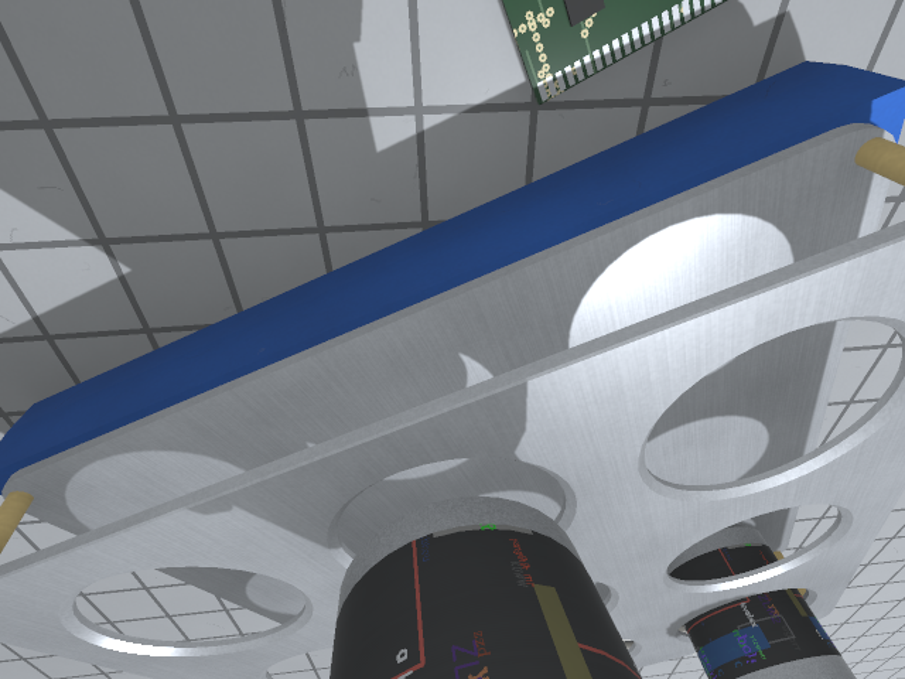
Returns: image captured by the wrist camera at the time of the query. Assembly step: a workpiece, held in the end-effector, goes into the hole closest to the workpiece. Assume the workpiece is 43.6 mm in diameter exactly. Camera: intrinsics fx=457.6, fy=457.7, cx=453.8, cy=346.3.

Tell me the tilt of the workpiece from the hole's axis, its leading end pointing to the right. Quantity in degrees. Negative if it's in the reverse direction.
-1.9
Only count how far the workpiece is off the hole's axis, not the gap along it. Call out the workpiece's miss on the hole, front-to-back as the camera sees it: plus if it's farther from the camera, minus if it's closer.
-6.0 mm
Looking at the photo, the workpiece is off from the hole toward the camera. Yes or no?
Yes
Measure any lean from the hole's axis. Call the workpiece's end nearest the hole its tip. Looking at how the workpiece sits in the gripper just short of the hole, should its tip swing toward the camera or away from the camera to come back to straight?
Its tip should swing 21.2° toward the camera.
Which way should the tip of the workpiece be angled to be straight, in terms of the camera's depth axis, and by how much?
Toward the camera, 21.2°
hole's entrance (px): (455, 532)
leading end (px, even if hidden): (461, 588)
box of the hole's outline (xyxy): [337, 464, 567, 582]
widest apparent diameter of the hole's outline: 234 px
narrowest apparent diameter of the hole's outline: 112 px
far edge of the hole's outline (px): (462, 578)
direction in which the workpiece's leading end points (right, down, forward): [-0.14, -0.34, 0.93]
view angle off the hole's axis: 63.7°
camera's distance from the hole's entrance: 10.5 cm
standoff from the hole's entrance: 13.7 mm
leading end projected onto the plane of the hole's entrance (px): (451, 518)
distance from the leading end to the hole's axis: 6.0 mm
